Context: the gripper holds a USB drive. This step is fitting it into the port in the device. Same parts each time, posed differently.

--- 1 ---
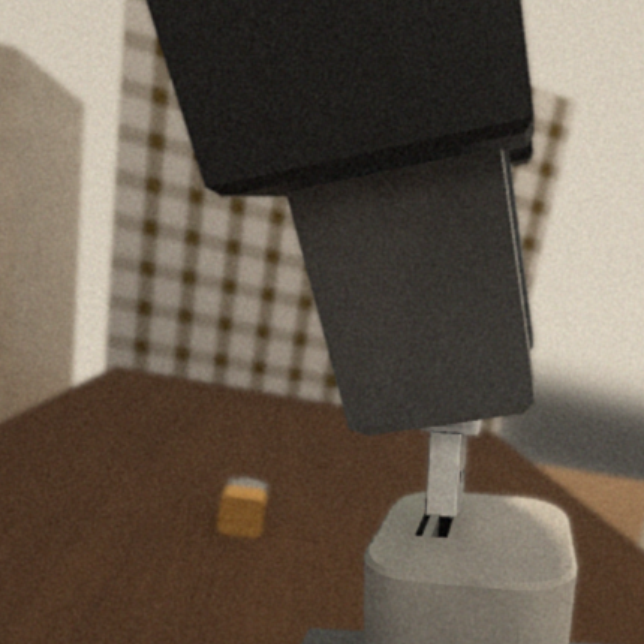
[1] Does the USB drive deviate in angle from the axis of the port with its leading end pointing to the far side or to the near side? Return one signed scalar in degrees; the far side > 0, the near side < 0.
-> -14

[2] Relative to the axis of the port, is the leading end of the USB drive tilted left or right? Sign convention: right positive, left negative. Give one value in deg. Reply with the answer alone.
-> -2

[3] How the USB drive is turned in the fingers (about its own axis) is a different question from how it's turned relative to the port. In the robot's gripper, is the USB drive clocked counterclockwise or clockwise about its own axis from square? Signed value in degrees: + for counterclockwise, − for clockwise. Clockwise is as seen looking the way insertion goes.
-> 0

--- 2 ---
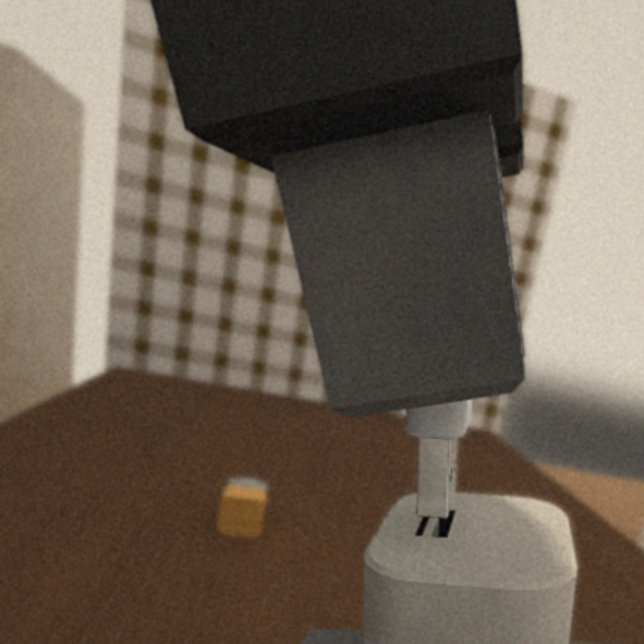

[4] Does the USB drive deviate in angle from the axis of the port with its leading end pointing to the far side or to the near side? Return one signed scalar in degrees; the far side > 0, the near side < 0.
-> 0

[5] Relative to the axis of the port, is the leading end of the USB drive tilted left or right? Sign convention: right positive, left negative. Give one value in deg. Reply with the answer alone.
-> 0

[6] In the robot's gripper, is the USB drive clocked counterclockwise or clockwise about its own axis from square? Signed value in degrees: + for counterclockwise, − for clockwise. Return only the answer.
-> 0

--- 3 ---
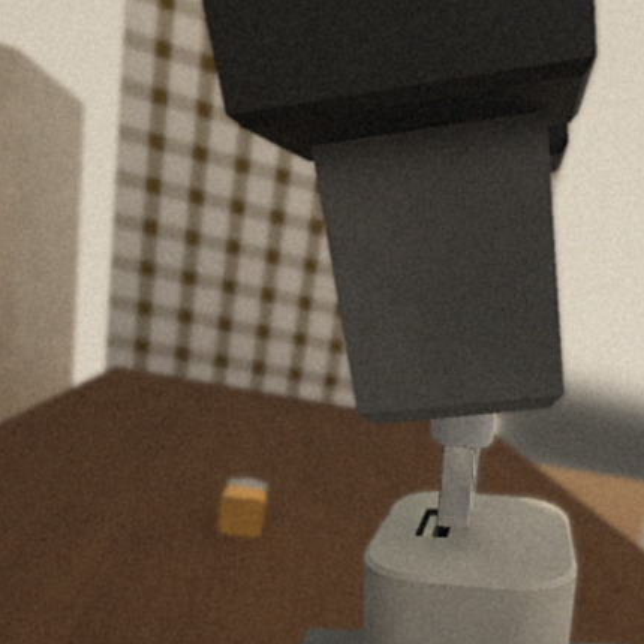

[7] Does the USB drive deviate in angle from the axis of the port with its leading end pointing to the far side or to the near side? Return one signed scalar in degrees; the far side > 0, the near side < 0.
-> 1

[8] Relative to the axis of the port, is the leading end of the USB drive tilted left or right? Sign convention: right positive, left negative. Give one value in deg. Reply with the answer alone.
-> -3

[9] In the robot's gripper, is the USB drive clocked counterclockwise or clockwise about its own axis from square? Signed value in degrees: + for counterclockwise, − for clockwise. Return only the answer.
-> 0

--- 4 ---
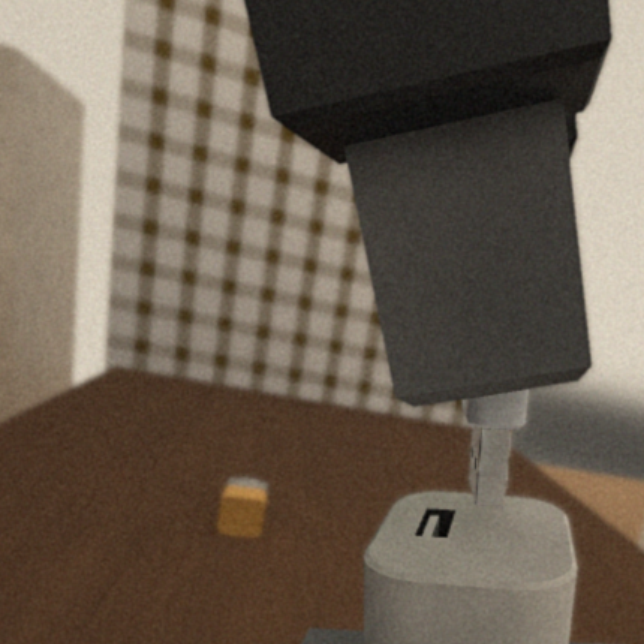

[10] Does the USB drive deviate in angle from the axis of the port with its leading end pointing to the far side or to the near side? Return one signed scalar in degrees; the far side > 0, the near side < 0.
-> 2

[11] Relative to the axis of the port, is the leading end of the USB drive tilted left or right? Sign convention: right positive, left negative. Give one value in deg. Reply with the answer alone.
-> -1

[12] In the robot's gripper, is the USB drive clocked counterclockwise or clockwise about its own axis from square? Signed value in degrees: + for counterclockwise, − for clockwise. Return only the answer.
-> 10

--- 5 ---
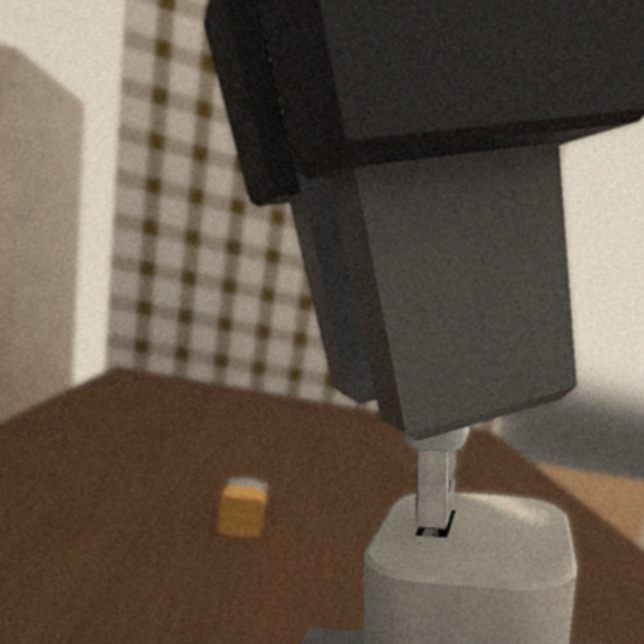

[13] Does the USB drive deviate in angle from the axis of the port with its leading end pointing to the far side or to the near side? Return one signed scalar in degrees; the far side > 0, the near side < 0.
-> 0

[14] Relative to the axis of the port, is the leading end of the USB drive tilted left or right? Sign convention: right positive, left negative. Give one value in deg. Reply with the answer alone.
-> 0

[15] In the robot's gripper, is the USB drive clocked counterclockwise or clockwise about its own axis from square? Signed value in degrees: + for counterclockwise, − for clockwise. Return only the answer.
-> -31

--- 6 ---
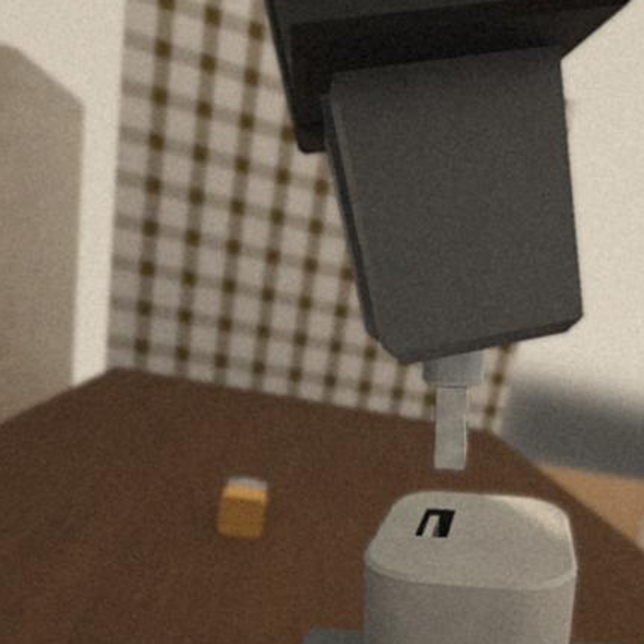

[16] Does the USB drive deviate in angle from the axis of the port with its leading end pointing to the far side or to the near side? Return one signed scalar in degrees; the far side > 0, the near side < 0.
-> 0

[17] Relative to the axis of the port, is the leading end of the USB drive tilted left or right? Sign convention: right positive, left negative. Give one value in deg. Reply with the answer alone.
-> 0

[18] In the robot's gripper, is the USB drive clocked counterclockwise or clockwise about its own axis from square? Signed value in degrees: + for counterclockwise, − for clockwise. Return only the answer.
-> -15

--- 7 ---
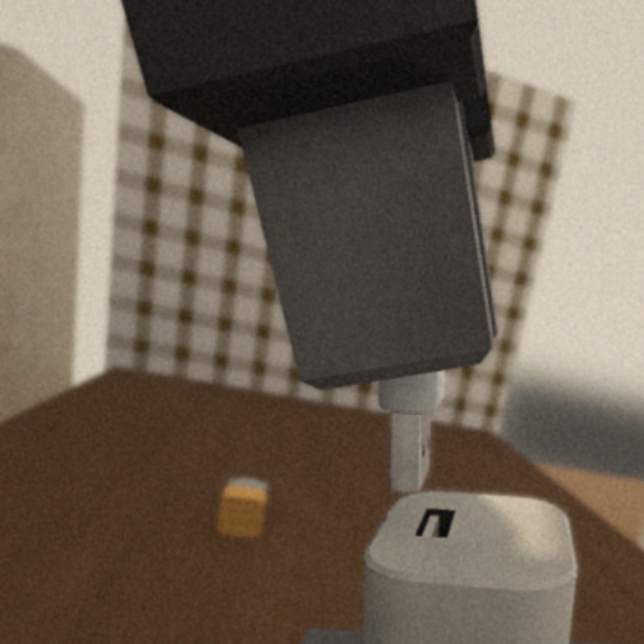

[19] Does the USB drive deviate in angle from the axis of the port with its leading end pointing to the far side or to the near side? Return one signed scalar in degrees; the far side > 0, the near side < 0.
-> 1

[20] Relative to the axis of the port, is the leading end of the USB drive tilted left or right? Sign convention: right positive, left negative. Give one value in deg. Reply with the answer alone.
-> 0

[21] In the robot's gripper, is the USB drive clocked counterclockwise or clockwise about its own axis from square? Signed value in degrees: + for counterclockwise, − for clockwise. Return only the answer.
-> 0

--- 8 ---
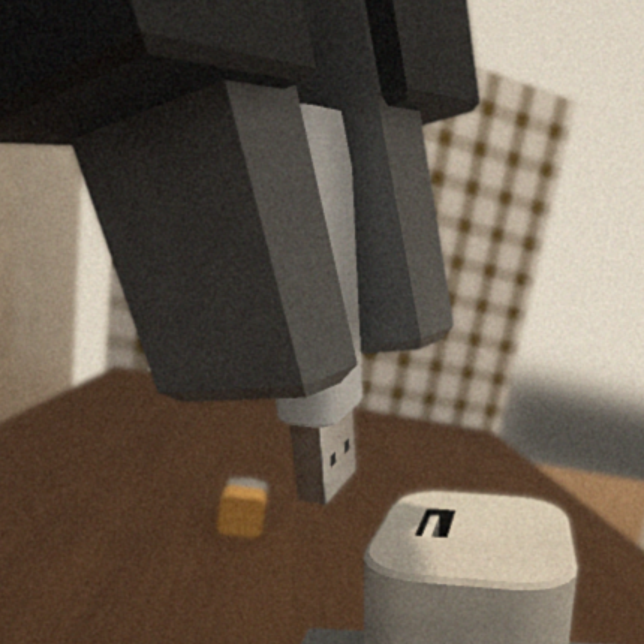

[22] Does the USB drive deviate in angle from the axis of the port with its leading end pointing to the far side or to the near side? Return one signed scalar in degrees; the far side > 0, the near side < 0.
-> 9

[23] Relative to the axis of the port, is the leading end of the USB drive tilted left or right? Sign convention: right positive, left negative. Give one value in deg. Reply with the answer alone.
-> 2

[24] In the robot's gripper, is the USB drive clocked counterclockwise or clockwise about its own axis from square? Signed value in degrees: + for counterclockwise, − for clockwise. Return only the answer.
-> 15
